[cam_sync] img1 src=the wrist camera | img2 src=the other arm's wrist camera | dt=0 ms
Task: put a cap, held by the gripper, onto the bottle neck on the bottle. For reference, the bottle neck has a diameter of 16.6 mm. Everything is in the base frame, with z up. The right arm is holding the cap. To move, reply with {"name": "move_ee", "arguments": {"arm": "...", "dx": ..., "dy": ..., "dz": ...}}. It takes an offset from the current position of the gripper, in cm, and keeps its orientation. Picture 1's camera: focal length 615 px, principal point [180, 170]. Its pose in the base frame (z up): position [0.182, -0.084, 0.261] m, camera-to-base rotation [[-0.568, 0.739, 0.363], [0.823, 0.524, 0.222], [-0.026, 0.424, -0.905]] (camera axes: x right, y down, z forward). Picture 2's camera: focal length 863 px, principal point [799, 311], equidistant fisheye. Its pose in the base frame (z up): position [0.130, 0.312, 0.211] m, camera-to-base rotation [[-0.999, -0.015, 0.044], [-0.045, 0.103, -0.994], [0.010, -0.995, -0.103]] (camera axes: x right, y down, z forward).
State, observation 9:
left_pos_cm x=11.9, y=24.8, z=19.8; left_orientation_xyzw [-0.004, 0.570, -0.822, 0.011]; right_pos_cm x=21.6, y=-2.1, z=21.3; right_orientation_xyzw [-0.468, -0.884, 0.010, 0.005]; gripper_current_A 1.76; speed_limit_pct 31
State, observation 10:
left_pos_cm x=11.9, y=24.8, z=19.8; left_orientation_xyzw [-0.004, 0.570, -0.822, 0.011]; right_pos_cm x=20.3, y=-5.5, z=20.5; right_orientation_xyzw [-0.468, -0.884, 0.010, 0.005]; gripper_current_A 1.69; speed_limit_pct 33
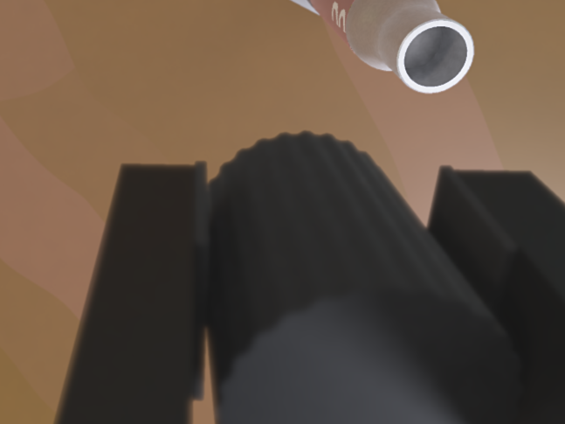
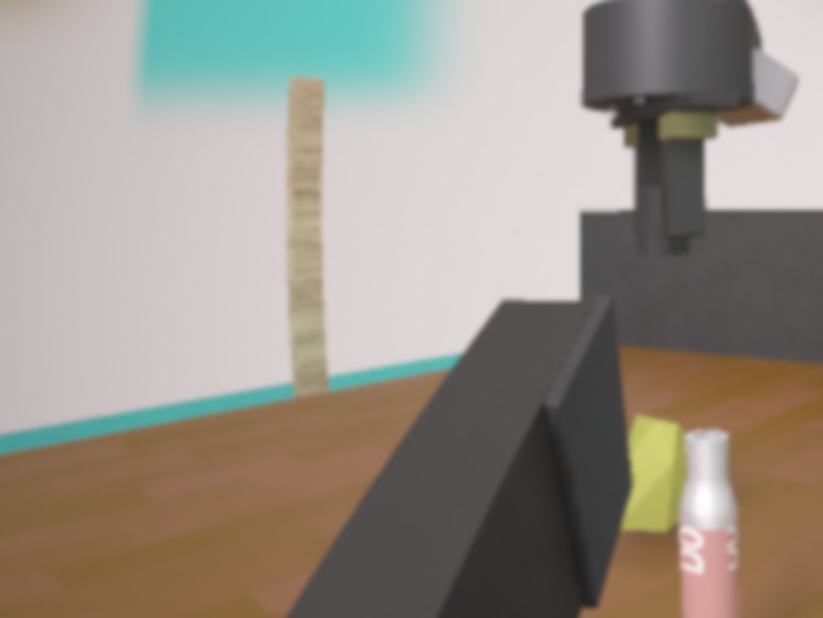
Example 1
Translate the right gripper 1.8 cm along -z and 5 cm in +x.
{"name": "move_ee", "arguments": {"arm": "right", "dx": 5.0, "dy": 0.0, "dz": -1.8}}
